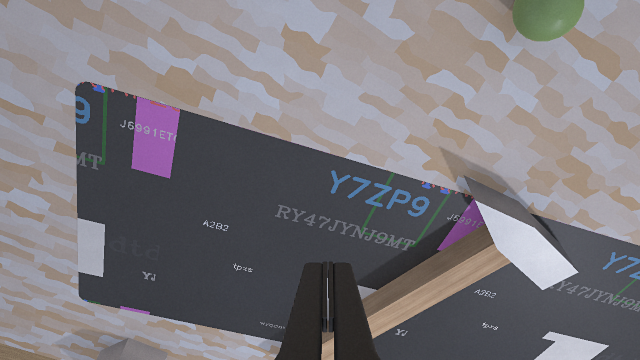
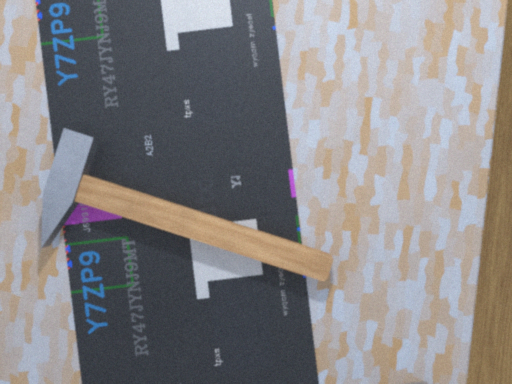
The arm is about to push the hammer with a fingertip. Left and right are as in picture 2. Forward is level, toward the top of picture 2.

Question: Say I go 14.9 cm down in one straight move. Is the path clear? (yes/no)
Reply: no
